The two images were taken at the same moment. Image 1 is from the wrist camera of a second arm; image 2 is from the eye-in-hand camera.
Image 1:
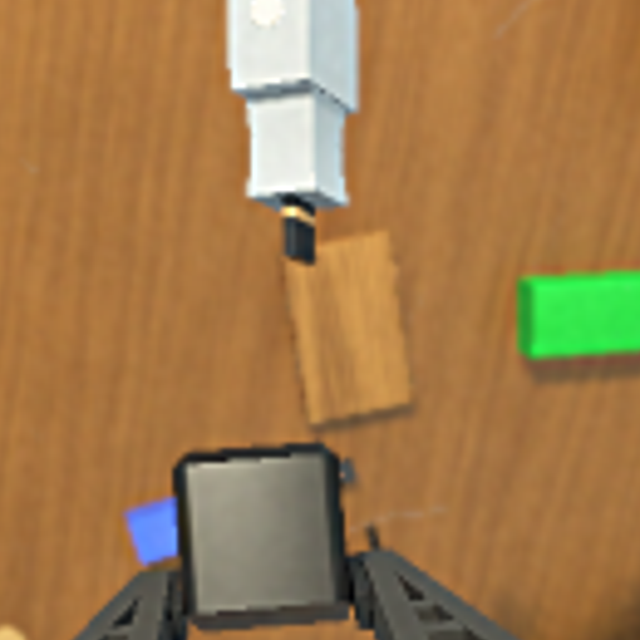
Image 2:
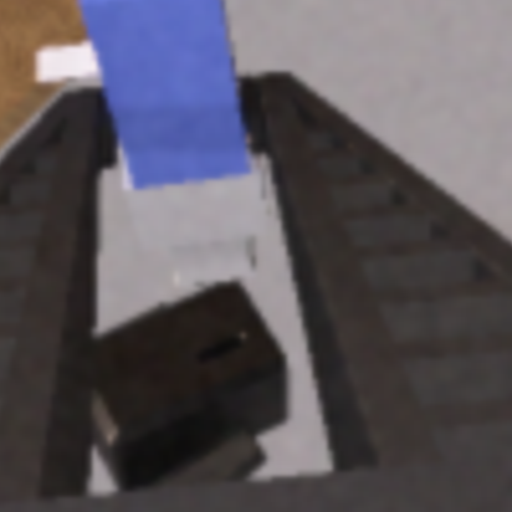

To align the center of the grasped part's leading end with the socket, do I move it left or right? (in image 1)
Left

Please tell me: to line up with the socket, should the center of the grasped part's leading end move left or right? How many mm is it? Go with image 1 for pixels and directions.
Left, 3.9 mm

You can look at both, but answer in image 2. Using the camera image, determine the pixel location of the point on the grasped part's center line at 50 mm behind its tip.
[162, 33]

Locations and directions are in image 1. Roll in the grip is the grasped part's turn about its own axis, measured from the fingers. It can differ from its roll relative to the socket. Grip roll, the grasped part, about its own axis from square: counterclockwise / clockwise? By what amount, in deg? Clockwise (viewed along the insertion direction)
Counterclockwise, 0.2 degrees

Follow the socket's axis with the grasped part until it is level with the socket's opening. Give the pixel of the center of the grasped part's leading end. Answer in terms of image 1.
[316, 468]

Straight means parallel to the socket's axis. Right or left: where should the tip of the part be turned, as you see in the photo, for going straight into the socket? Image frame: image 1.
right

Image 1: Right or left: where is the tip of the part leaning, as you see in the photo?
left

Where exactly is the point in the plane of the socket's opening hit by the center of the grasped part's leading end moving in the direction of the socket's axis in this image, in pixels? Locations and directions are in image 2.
[227, 373]

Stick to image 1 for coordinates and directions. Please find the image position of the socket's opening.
[281, 473]

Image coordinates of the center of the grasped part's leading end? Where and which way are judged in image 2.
[219, 278]

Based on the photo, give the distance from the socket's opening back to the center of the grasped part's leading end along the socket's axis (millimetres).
22.6 mm

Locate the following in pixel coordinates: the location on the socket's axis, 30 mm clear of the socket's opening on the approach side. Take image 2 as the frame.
[209, 216]

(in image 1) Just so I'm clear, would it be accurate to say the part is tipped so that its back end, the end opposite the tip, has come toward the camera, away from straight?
Yes

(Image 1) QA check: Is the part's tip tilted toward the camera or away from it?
The tip is tilted 5.6° away from the camera.

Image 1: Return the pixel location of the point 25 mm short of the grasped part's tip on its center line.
[294, 22]

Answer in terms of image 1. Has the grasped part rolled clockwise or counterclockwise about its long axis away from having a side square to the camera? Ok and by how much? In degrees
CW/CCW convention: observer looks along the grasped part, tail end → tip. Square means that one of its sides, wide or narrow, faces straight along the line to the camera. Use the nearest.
Unclear from this view: probably between 27.0 degrees clockwise and 12.0 degrees counterclockwise. A closer look or another angle would help.

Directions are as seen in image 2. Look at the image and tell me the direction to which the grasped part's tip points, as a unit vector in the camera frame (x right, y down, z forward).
[0.08, 0.49, 0.87]

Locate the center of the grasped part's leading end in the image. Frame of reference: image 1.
[300, 260]

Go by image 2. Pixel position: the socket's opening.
[220, 348]

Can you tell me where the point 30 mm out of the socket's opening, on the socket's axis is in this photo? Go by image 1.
[259, 198]

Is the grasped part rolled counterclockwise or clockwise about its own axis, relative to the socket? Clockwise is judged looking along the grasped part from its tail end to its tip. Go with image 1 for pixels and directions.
Clockwise

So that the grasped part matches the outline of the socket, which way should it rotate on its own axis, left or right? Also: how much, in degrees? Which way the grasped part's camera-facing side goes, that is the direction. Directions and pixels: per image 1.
Right, 21.7 degrees

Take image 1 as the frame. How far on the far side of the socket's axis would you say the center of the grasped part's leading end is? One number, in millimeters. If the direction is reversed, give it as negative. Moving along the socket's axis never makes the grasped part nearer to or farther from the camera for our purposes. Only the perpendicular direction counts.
-1.0

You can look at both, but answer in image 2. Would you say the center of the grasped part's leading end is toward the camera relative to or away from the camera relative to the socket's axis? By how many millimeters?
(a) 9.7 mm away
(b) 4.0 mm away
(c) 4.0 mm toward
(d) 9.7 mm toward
c

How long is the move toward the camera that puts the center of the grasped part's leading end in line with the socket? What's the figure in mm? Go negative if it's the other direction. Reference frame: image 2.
-4.0
